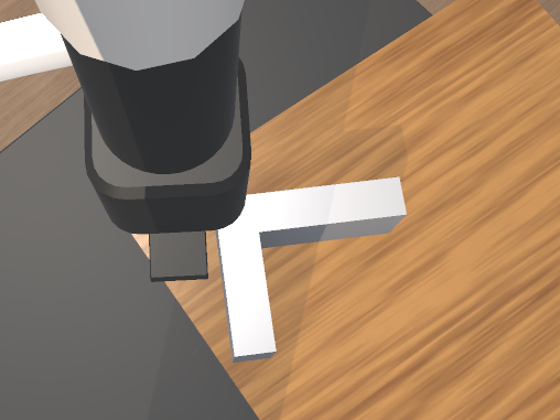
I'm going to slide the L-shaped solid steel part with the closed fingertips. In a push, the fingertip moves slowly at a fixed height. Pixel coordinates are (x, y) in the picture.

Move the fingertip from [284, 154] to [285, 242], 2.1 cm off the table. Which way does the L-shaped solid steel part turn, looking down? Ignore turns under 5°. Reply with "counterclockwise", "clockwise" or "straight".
straight
